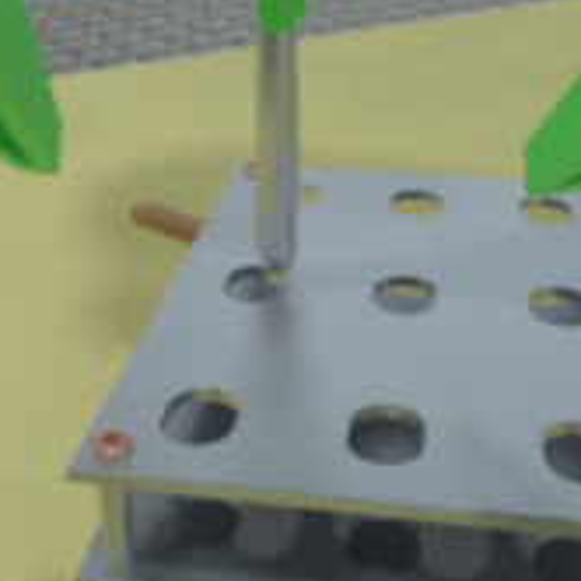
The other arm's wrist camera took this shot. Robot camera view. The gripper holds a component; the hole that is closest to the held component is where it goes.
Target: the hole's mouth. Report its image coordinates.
(255, 283)

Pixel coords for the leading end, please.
(276, 265)

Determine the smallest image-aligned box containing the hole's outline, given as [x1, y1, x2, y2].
[223, 265, 287, 302]

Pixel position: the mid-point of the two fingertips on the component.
(283, 21)

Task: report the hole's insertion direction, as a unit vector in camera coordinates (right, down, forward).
[0.01, 0.95, 0.32]

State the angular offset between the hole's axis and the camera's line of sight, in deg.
64°

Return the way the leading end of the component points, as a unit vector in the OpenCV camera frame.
[0.01, 0.95, 0.31]

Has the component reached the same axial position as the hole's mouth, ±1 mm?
No

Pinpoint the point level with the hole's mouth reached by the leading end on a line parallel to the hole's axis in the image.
(276, 278)

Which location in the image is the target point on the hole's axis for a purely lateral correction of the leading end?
(255, 270)

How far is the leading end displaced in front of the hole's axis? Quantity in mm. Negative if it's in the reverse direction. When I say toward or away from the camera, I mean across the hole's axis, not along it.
-2.0
